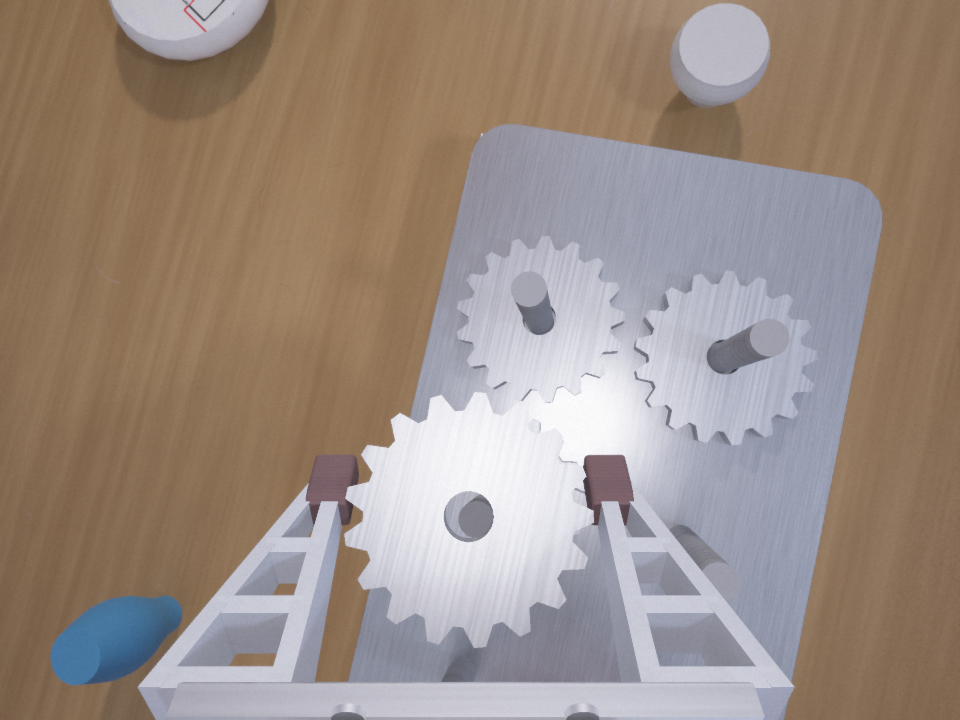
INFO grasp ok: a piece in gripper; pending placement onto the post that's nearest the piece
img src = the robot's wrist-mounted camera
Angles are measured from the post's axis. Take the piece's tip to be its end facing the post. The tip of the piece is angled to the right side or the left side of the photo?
It is angled to the left side.
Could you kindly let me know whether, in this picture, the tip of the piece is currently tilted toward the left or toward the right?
The tip is tilted toward the left.
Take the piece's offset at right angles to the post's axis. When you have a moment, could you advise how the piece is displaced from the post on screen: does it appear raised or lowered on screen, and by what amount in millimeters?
Raised, 2.8 mm
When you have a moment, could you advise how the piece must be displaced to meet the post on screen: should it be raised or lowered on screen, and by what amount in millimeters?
Lowered, 2.8 mm
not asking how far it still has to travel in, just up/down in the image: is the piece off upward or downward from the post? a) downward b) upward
b
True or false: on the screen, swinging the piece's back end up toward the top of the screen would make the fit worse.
True
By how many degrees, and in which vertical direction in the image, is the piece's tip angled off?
4° down
